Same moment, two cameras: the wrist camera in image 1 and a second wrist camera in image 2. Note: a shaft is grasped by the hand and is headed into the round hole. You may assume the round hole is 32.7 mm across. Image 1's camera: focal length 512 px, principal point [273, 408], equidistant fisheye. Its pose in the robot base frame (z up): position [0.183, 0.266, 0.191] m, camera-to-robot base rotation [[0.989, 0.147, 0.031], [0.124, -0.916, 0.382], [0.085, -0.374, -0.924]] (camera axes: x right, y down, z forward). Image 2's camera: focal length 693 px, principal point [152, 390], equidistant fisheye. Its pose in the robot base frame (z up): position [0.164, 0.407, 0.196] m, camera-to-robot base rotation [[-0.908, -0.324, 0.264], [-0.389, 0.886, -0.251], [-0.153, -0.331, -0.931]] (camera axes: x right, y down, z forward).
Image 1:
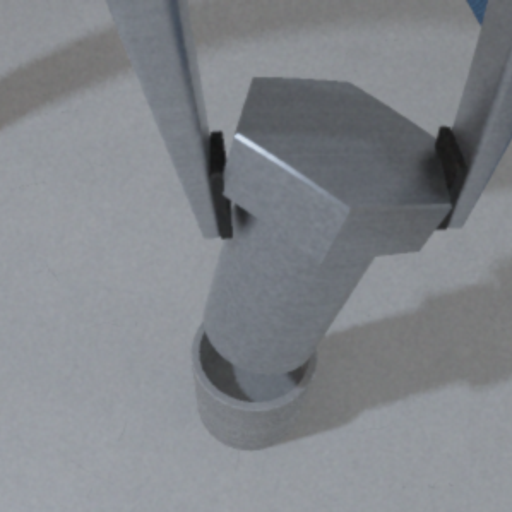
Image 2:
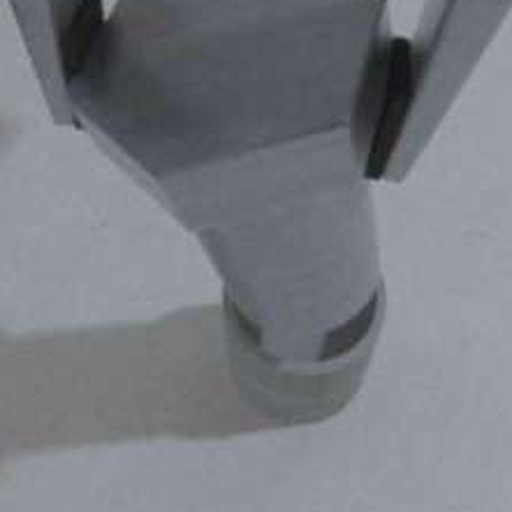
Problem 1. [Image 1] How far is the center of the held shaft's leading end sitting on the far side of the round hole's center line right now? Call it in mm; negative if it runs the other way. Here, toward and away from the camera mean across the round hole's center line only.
+0.8
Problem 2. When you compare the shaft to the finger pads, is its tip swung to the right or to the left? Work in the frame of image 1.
left
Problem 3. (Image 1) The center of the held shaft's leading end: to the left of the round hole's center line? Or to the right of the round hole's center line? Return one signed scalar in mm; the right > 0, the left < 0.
+0.7
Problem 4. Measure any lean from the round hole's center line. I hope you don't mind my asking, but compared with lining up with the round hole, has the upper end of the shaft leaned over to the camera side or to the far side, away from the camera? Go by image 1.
Far side
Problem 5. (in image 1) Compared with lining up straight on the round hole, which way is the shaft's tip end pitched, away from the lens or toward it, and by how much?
Toward the lens, 4°
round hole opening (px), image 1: [254, 351]
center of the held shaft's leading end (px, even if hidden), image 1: [260, 326]
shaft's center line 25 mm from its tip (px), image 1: [286, 268]
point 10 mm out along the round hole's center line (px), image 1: [256, 334]
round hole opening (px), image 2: [305, 294]
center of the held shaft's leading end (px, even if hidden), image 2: [303, 268]
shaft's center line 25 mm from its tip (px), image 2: [280, 202]
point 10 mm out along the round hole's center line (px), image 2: [307, 272]
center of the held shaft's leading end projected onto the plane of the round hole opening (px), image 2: [300, 296]
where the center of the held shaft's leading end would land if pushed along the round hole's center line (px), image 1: [257, 349]
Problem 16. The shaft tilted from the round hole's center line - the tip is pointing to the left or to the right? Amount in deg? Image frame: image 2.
11 deg right
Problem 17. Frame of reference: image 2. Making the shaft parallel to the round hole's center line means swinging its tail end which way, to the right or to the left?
right
